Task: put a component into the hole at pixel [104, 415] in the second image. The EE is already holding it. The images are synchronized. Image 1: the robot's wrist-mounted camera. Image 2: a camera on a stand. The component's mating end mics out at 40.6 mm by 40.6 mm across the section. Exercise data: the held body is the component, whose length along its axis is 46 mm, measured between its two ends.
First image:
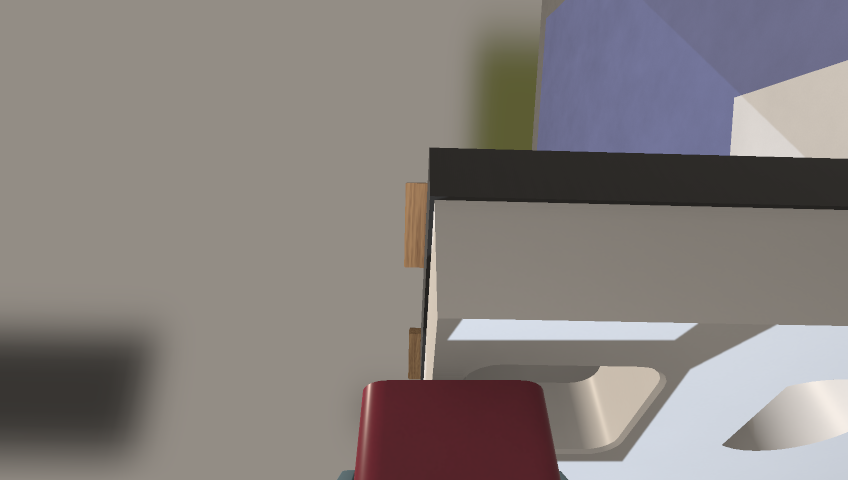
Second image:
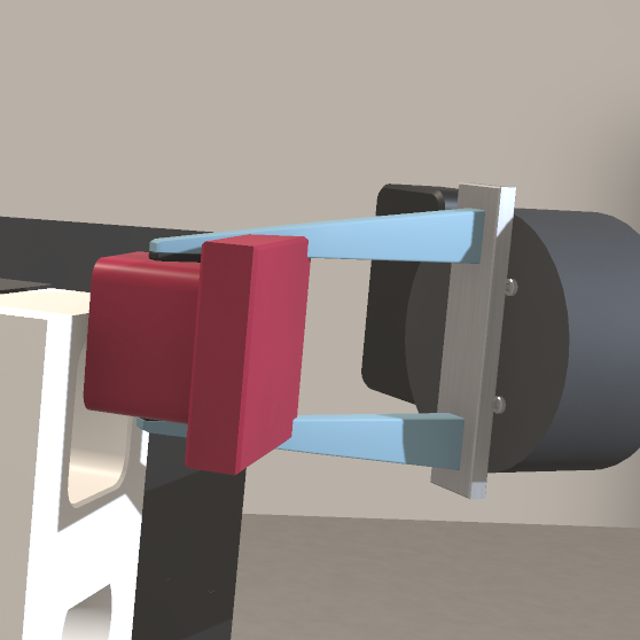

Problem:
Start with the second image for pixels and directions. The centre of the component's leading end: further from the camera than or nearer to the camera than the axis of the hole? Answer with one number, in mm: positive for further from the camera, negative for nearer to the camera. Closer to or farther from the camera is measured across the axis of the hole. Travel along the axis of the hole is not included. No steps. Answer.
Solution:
-4.9

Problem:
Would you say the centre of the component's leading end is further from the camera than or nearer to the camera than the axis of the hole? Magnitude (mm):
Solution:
4.9 mm nearer

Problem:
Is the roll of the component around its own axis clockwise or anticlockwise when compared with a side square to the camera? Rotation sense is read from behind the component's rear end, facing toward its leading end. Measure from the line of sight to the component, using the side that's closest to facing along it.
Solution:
anticlockwise

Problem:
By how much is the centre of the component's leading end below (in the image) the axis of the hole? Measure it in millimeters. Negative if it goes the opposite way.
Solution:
-24.0

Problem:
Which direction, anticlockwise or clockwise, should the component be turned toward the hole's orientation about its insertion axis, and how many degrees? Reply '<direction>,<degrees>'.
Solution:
clockwise,2

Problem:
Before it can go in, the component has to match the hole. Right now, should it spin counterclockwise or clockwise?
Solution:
clockwise
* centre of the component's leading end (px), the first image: [450, 422]
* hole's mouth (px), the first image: [549, 415]
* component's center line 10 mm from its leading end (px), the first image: [452, 464]
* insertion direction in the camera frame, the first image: [0.00, -0.69, 0.72]
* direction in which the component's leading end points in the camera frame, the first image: [0.00, -0.69, 0.72]
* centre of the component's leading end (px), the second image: [115, 328]
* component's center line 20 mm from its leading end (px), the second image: [184, 337]
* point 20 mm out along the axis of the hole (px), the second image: [173, 425]
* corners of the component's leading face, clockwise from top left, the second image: [92, 259], [146, 250], [135, 391], [81, 413]
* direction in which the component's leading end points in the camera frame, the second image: [-0.92, -0.11, 0.36]
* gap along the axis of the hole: 1.5 mm
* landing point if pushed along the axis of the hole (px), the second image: [110, 328]
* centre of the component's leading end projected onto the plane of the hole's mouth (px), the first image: [450, 416]
